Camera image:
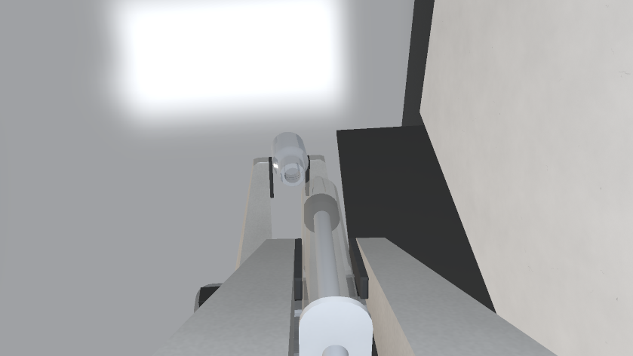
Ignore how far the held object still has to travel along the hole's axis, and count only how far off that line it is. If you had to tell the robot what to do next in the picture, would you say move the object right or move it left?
I'd say move it left.
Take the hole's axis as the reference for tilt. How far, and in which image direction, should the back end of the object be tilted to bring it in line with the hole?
5° to the right
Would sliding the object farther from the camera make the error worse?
No
